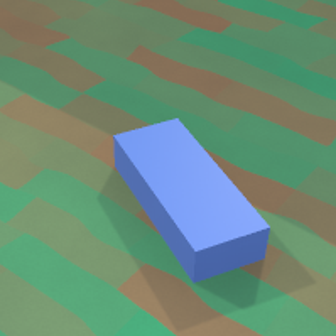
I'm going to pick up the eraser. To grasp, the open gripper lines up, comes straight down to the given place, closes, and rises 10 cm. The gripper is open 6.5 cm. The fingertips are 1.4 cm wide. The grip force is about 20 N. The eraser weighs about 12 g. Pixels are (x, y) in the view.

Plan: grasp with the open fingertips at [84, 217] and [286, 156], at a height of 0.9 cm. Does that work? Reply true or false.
true
